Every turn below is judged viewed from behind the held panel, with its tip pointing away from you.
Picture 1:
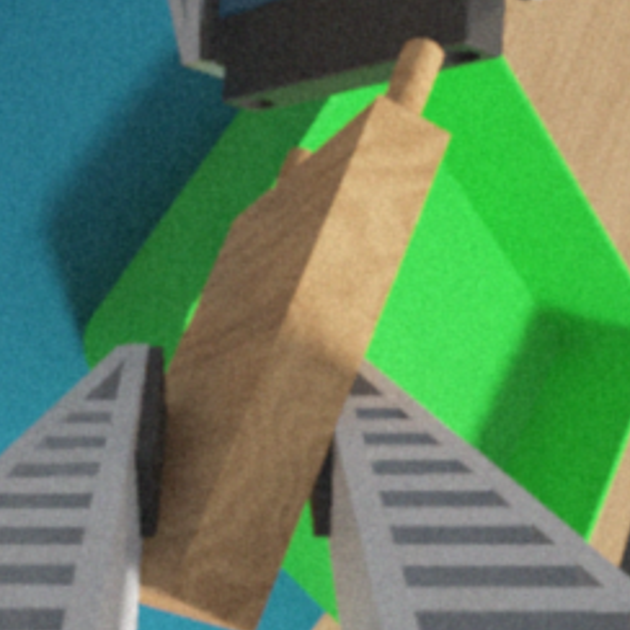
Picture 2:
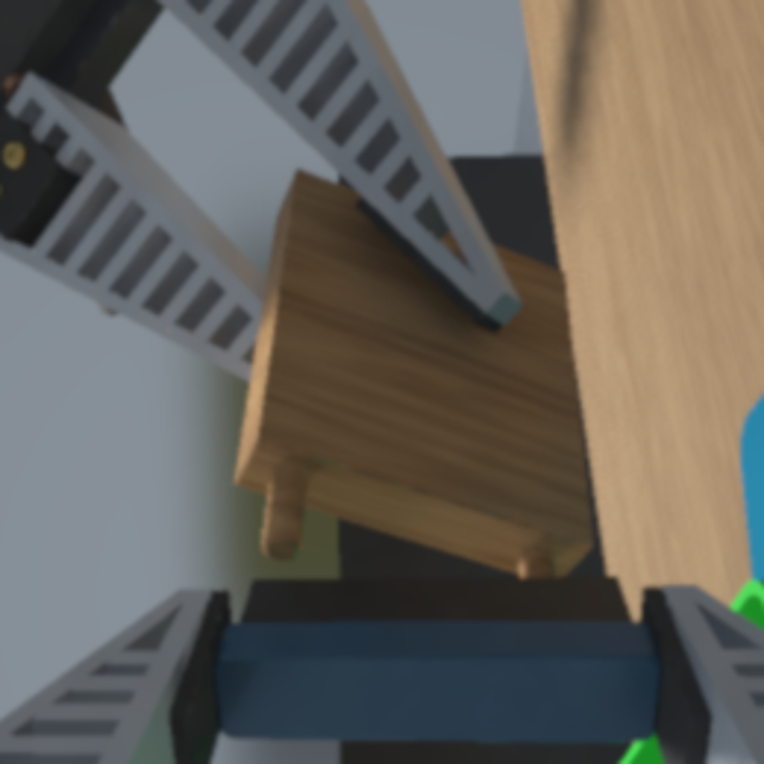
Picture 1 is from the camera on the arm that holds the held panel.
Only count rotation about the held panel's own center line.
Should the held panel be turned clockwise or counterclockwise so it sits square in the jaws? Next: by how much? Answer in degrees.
counterclockwise, 22°

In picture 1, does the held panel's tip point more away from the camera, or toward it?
away

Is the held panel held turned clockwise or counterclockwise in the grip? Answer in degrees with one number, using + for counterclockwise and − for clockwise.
-22

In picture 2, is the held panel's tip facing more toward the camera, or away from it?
toward
